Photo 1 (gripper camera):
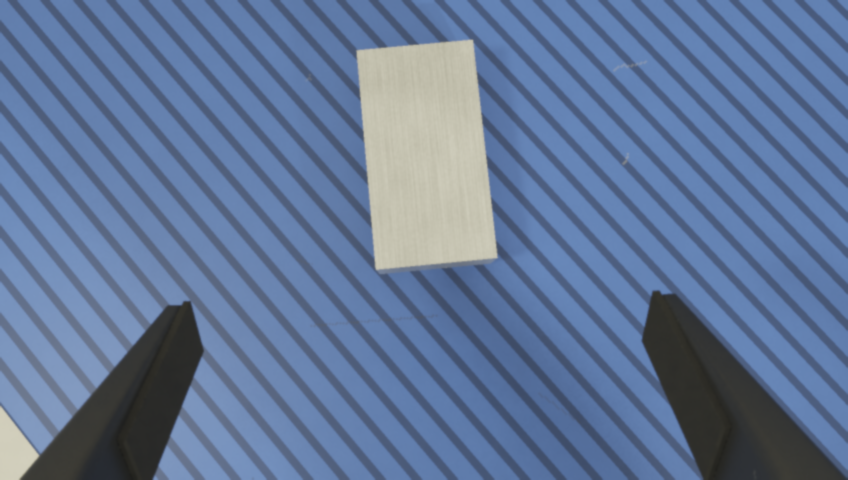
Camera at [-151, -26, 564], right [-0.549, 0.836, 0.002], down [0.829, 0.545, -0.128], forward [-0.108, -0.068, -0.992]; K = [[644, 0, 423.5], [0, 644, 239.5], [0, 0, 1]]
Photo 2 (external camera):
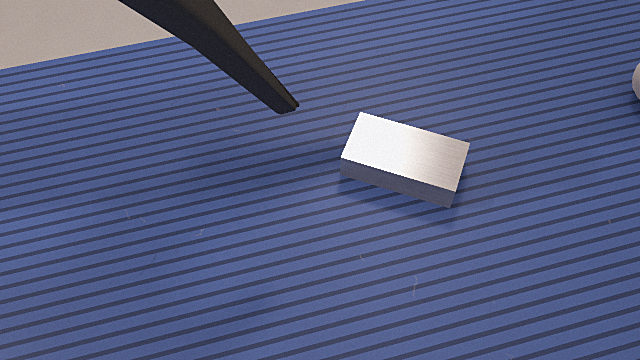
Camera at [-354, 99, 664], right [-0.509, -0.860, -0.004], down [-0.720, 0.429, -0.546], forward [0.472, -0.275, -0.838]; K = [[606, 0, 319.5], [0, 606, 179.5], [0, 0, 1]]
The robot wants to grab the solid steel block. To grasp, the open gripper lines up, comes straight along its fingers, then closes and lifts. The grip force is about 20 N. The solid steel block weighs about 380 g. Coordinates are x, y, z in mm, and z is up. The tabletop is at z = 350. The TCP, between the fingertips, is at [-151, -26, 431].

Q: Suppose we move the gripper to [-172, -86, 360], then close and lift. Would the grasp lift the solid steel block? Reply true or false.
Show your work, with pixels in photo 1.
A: Open fingertips: [160, 167] and [445, 161]
Their height above the table: 10 mm
Way in: a finger hits the solid steel block at [448, 203].
Answer: false
